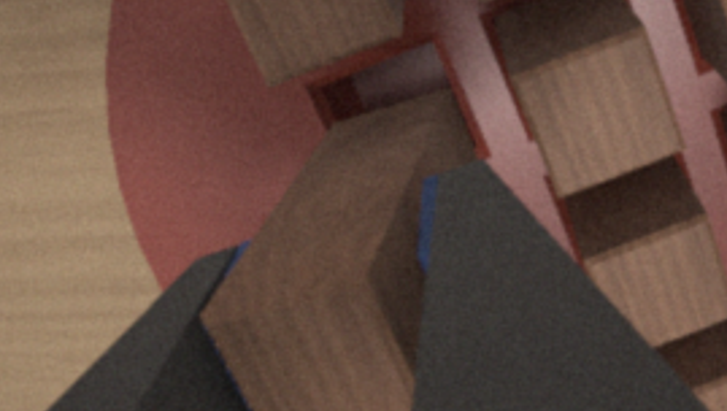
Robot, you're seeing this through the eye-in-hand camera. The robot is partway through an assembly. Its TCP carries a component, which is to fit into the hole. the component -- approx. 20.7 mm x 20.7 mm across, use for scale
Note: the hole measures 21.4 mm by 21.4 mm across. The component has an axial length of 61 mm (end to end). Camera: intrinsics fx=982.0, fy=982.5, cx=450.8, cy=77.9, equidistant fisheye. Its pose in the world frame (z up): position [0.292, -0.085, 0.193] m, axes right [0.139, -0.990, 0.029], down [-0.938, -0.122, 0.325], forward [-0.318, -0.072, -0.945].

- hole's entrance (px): (399, 121)
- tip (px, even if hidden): (414, 160)
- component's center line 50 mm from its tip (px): (339, 326)
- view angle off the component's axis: 26°
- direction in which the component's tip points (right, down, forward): [0.15, -0.32, 0.93]
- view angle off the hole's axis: 21°
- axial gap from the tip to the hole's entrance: 12.8 mm
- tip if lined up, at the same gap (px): (397, 150)
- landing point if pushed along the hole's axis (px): (415, 131)
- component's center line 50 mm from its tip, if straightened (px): (412, 329)
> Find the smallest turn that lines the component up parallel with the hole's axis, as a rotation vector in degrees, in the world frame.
[10, 2, 0]
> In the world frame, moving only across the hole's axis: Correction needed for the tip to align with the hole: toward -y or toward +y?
+y
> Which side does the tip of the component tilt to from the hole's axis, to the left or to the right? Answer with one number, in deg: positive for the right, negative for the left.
10
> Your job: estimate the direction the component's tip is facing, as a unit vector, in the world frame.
[0.03, -0.17, -0.98]
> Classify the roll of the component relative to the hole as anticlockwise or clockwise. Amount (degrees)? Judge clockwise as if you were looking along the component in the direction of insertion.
clockwise, 1°
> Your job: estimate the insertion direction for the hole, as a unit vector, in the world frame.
[0.00, 0.00, -1.00]
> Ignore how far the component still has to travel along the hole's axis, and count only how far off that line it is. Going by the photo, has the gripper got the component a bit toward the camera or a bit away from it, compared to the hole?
A bit away from the camera, 1.7 mm.
